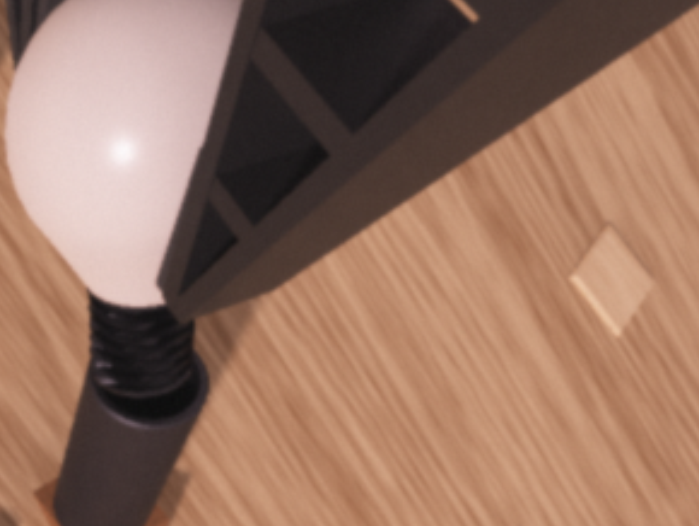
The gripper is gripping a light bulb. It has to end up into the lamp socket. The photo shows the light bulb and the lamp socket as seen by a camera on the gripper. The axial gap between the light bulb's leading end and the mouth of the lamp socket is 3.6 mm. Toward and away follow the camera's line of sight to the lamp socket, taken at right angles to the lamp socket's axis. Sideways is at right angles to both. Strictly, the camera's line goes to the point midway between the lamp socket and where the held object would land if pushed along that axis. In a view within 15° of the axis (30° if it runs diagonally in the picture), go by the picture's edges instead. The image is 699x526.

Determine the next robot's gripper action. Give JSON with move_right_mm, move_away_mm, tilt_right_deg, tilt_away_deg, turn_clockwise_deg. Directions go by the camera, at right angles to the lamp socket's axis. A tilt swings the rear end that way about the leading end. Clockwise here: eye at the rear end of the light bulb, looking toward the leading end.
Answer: {"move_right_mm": 1.4, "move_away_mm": 2.0, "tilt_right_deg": 15, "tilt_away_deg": -15, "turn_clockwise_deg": 0}
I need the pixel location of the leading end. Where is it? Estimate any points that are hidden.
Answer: (140, 368)
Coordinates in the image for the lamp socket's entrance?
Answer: (149, 375)
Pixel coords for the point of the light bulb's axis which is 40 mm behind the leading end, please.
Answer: (147, 50)
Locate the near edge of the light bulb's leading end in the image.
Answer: (126, 397)
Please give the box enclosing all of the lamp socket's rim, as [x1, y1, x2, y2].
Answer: [97, 333, 200, 419]
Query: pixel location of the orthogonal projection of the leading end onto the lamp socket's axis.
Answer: (154, 359)
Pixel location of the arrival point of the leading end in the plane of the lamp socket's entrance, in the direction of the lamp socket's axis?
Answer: (135, 383)
